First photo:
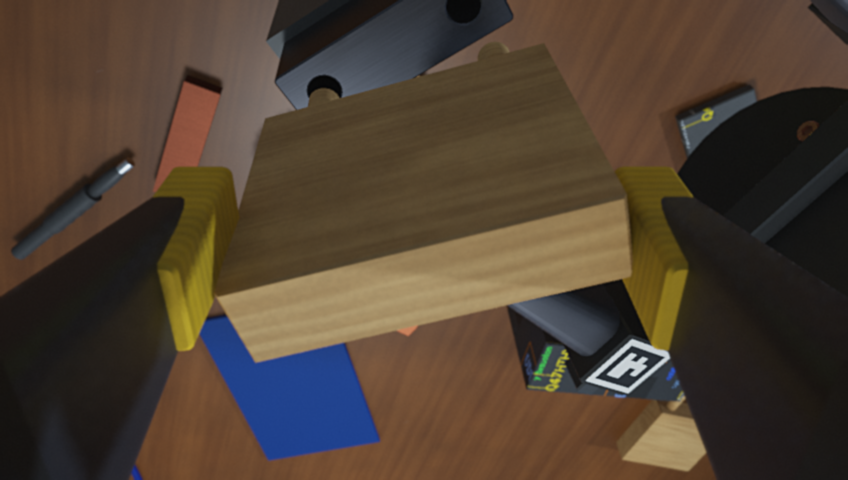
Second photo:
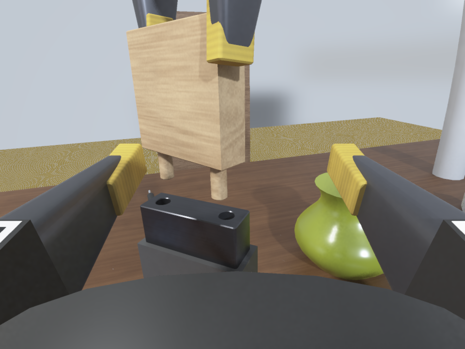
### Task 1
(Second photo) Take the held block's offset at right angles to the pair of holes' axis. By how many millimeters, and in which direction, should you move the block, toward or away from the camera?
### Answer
3.0 mm away from the camera
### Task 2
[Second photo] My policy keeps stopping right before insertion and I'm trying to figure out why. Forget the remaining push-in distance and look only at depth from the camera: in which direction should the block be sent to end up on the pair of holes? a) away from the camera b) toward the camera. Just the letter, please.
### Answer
a
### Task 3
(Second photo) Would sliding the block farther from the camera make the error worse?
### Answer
No
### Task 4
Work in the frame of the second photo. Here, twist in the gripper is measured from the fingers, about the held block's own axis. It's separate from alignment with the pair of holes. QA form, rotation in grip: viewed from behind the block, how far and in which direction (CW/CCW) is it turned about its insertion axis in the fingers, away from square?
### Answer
15° CCW
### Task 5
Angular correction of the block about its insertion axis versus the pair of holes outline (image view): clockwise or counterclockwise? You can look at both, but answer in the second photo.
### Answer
counterclockwise
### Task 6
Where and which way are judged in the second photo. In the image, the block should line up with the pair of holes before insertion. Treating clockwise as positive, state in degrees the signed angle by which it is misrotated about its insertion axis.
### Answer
+16°
